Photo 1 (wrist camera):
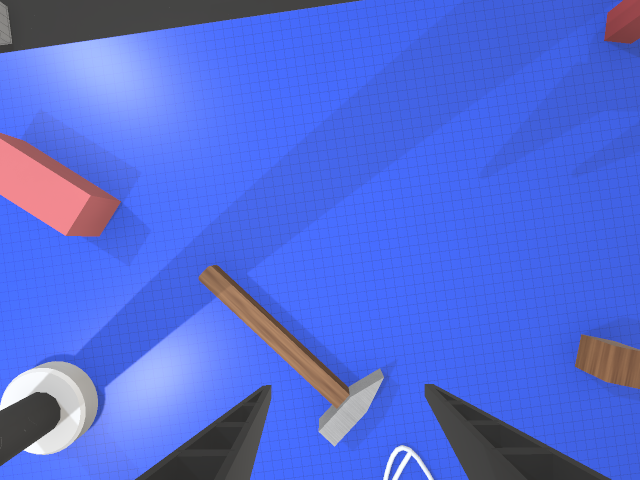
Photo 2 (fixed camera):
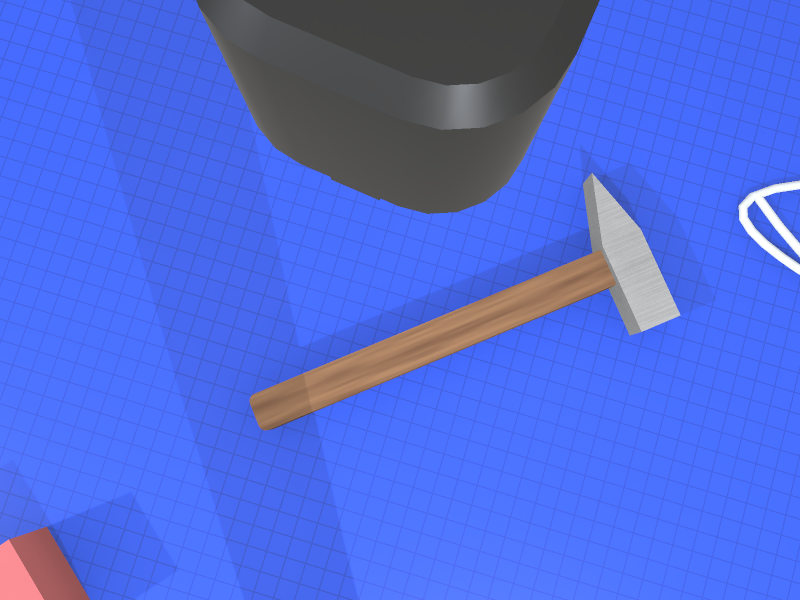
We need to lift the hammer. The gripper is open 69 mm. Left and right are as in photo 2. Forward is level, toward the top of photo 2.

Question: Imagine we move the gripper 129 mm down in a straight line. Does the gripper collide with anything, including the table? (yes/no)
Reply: no
